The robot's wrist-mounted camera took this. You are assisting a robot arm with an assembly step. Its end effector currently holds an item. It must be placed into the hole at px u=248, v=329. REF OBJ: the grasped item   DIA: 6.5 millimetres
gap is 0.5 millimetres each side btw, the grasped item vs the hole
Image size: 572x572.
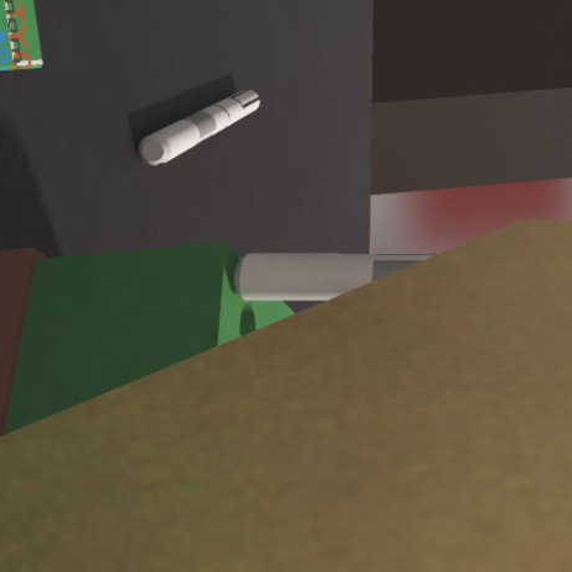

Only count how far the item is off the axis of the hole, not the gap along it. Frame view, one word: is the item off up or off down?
up
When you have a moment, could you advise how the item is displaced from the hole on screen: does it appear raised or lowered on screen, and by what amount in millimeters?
Raised, 7.4 mm
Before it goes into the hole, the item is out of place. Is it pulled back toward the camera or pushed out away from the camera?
Pulled back
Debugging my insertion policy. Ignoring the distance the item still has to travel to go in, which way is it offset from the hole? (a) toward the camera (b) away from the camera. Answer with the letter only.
a
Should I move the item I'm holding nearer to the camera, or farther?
I should move it farther.
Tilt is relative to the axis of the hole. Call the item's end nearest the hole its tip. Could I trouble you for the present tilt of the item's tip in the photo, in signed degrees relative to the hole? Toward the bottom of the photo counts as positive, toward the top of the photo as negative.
-5°
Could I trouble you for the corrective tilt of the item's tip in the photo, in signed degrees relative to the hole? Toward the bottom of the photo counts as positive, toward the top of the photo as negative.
+5°
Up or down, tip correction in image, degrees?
Down 5°
